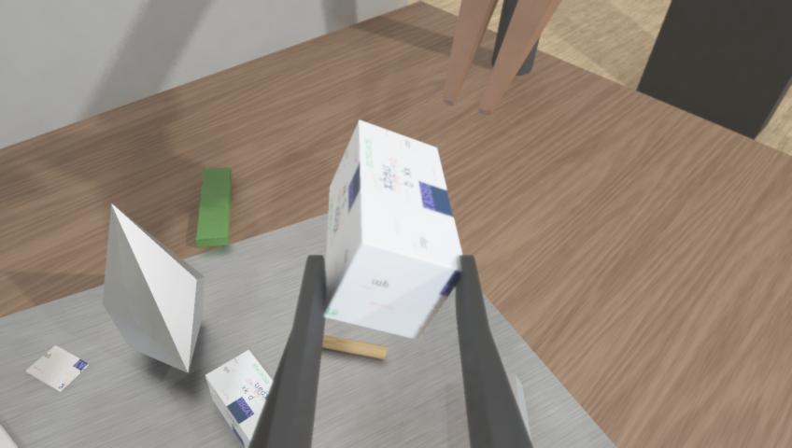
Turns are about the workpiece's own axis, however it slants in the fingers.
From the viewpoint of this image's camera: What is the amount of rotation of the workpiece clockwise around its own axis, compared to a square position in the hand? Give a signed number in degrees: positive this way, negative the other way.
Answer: 23
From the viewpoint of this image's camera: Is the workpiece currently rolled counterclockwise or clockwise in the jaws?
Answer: clockwise
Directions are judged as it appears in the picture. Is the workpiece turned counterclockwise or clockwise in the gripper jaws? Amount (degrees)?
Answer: 23 degrees clockwise
